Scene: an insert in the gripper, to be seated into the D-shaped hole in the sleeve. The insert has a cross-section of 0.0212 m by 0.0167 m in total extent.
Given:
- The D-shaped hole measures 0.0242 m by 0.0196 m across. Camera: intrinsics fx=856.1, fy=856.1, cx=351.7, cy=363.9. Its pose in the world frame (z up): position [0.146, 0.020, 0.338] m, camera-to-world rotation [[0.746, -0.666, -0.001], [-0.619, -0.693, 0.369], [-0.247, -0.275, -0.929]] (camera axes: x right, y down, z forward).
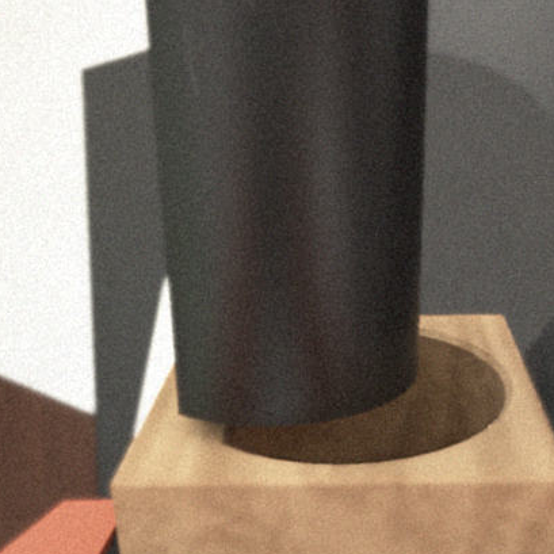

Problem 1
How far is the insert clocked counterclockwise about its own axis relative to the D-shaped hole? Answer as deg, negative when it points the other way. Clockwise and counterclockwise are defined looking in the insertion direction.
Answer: 1

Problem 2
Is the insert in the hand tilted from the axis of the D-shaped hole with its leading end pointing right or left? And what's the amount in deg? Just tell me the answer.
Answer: left, 1 degree

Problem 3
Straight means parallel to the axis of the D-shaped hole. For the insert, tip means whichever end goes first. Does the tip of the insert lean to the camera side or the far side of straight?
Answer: It leans to the camera side, by 2°.

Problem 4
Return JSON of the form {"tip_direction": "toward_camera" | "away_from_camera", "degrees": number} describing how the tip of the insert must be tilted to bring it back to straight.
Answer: {"tip_direction": "away_from_camera", "degrees": 2}

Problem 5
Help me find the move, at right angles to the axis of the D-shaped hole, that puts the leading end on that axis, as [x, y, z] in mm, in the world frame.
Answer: [3.7, -3.3, -0.9]

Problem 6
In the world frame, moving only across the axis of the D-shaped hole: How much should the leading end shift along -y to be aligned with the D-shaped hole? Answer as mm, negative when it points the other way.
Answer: 3.3

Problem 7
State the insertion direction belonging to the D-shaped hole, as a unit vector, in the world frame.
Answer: [-0.60, -0.50, -0.63]

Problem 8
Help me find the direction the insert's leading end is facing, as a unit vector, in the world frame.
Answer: [-0.62, -0.51, -0.60]
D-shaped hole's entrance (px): (345, 380)
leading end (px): (278, 366)
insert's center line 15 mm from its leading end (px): (271, 166)
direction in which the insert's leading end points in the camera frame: [0.00, 0.93, 0.37]
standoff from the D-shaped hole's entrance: 1.1 mm
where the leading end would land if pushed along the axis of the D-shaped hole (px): (279, 379)
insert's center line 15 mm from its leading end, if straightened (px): (267, 167)
